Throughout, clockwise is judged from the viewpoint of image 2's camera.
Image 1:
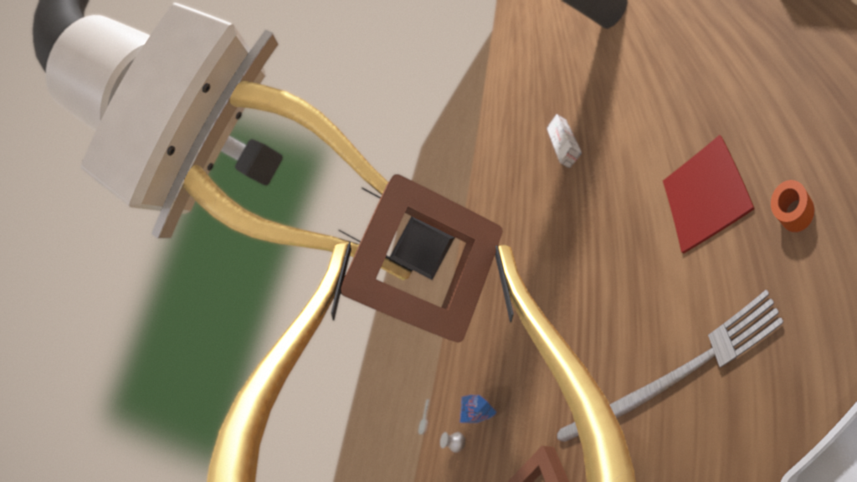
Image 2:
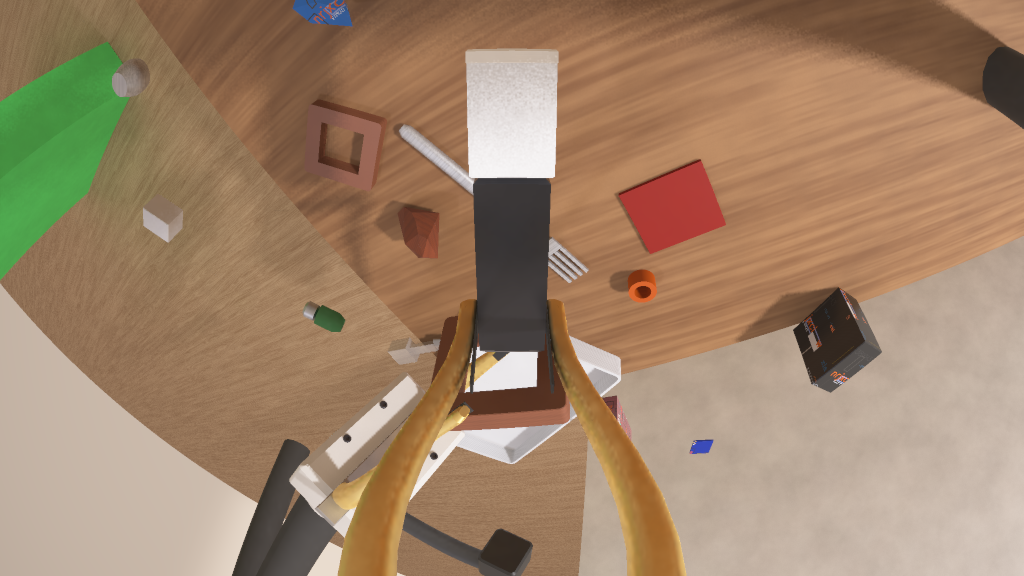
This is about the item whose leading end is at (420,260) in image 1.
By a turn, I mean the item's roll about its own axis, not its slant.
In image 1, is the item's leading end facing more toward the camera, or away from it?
away
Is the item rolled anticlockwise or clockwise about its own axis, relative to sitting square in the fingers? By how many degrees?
22° anticlockwise
